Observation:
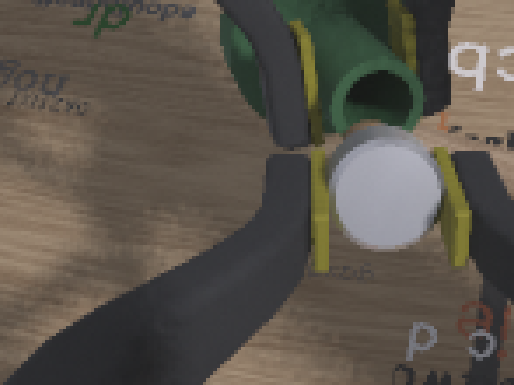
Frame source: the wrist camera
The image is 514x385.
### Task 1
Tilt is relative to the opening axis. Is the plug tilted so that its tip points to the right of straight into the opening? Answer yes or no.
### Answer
yes
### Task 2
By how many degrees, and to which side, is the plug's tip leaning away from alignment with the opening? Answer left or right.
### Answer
12 degrees, right
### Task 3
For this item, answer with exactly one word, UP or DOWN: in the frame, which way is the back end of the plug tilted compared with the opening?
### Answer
UP
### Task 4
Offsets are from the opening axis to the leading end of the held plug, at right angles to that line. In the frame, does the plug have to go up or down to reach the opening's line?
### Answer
It has to go up in the frame.
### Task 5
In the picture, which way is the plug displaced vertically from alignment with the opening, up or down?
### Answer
Down
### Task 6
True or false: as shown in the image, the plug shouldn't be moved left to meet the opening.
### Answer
True
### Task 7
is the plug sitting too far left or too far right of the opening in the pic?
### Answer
too far left
